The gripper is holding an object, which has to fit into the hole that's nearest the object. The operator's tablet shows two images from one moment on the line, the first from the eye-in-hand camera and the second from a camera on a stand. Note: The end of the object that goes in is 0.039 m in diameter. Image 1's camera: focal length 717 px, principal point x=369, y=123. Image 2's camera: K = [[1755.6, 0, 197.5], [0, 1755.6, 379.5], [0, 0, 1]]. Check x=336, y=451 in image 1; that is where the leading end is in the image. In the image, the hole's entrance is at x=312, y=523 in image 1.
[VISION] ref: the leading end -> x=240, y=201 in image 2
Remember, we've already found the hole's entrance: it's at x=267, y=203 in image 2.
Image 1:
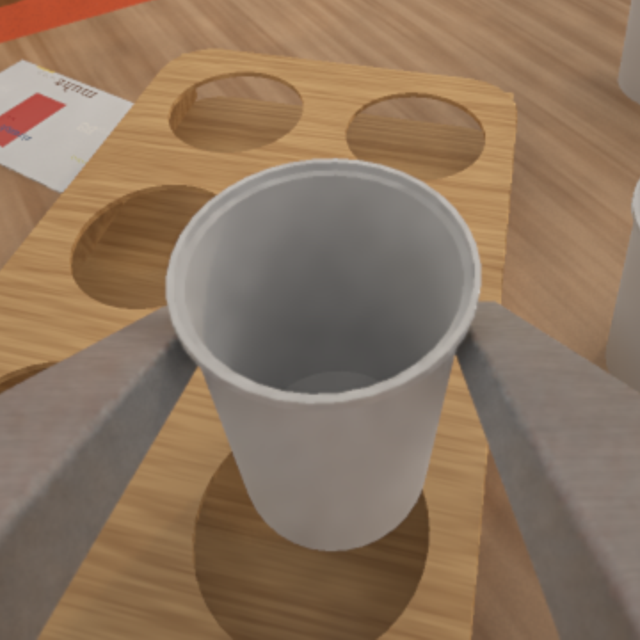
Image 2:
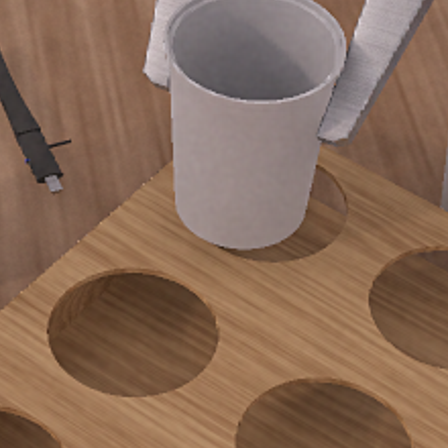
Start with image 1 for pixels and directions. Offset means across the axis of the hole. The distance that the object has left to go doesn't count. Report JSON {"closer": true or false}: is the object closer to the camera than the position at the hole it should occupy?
{"closer": false}

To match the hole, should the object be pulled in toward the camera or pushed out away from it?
Pulled in
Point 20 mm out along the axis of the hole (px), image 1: x=306, y=476
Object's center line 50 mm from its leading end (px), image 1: x=327, y=301
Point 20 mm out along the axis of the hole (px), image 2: x=273, y=155
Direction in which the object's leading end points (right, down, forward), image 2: [-0.05, 0.64, 0.77]
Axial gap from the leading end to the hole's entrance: 8.3 mm
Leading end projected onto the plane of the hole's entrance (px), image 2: x=238, y=221
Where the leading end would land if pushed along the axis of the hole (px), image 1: x=337, y=470

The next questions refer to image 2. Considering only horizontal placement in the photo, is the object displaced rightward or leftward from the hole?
It's displaced leftward.

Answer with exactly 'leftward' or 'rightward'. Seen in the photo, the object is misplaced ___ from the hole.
leftward

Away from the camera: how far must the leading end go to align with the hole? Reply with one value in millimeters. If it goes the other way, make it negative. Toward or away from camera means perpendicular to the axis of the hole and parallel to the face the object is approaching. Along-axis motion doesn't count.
8.7
